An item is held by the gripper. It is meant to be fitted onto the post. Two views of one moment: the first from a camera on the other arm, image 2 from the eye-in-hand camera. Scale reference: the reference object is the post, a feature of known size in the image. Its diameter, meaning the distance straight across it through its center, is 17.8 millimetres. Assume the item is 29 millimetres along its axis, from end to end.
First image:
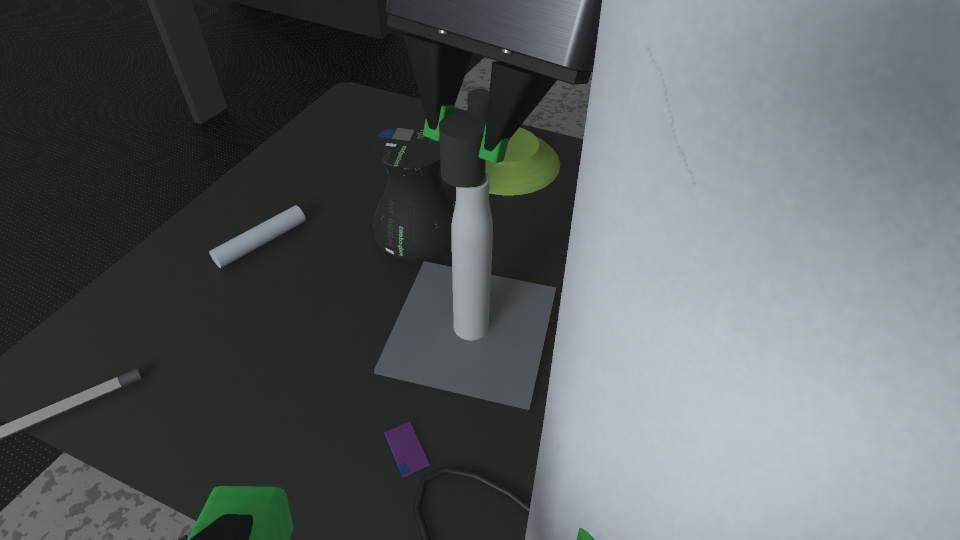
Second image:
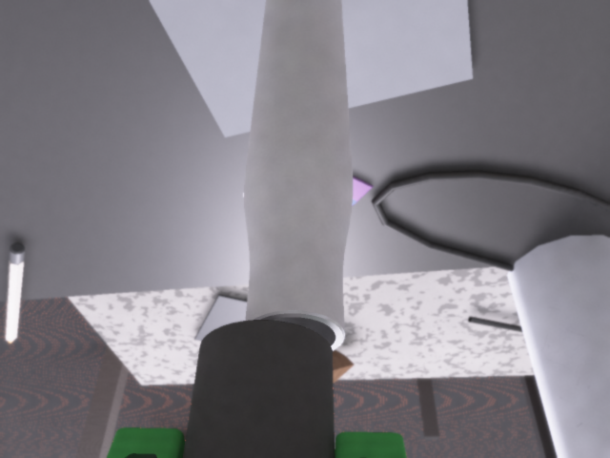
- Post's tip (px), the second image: (294, 337)
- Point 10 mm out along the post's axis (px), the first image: (472, 162)
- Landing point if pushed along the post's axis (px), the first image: (463, 177)
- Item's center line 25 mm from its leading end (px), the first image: (462, 133)
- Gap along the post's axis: 1.9 mm
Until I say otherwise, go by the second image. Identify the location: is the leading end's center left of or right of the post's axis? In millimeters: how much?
Left, 4.8 mm
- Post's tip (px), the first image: (472, 178)
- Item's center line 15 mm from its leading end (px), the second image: (260, 439)
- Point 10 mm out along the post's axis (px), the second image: (292, 393)
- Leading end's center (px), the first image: (463, 174)
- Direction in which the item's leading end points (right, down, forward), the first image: [-0.02, 0.69, 0.72]
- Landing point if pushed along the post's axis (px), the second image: (267, 341)
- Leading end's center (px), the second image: (266, 351)
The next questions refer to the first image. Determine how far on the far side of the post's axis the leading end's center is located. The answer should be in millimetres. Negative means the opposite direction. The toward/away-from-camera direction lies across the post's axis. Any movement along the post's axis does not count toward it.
1.2
